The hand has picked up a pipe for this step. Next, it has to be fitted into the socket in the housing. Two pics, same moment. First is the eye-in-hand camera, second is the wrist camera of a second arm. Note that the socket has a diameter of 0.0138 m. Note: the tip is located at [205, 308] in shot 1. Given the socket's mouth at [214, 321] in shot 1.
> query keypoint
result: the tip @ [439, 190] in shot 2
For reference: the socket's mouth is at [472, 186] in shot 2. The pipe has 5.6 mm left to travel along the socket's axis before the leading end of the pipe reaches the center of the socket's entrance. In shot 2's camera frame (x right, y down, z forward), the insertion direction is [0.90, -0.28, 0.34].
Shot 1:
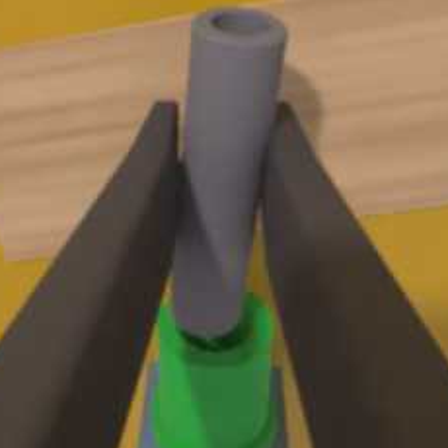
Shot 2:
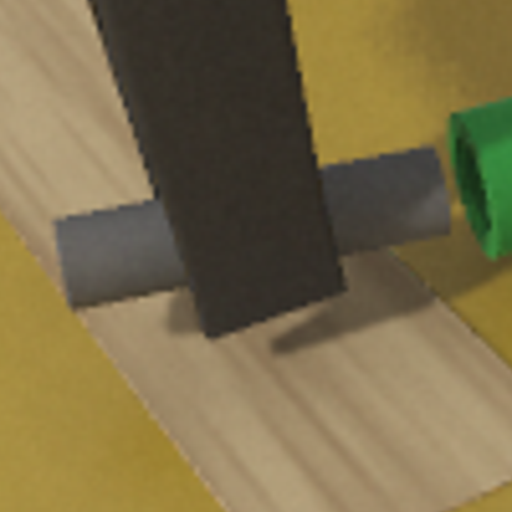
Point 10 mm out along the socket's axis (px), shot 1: [215, 282]
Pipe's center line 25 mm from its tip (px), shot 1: [218, 202]
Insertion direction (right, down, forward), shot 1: [0.01, 0.87, 0.50]
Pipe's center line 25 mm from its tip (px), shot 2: [273, 222]
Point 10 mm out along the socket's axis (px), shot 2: [409, 204]
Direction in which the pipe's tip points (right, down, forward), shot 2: [0.93, -0.20, 0.31]
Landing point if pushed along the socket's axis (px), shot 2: [475, 180]
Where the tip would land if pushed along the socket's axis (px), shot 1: [205, 329]

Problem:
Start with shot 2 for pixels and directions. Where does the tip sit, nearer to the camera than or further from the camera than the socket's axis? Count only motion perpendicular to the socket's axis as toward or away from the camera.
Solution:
Nearer

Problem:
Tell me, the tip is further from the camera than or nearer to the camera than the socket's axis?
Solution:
Nearer

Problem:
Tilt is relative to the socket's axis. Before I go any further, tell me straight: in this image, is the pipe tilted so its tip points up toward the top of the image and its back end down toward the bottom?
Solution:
No

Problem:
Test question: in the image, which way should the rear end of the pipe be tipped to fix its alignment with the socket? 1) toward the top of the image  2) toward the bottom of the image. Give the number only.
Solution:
2

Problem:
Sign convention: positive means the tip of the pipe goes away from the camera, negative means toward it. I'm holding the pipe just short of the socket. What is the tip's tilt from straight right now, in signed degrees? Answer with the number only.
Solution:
-3

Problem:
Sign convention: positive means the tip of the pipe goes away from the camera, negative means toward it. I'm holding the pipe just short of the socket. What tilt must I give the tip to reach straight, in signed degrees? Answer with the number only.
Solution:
3

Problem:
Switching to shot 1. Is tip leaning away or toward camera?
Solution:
away
